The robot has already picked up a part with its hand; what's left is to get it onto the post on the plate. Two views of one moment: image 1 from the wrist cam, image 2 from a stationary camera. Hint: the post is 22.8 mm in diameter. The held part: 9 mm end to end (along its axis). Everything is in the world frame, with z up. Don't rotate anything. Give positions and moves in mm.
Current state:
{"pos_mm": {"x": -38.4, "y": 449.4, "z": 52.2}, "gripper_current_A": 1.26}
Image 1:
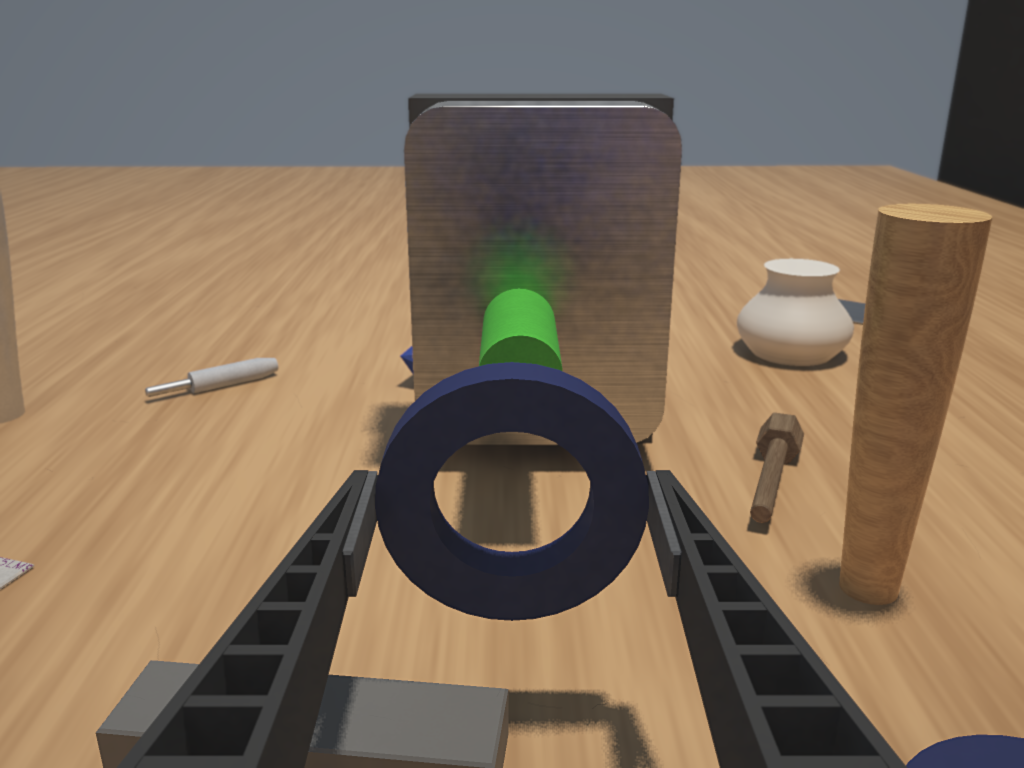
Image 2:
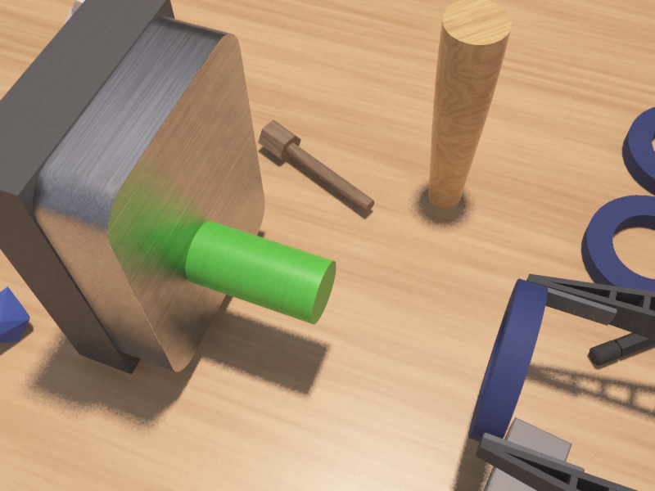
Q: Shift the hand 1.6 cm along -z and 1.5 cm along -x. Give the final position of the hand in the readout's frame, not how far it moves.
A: {"x": -53.4, "y": 449.4, "z": 36.2}
